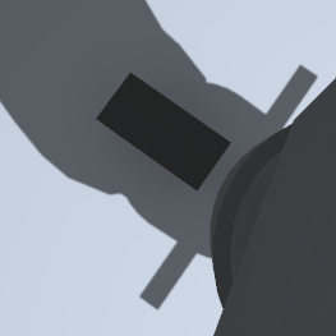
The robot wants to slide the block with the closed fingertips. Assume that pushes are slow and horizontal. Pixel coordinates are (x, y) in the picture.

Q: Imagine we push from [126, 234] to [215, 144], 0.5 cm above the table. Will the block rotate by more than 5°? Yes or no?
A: Yes
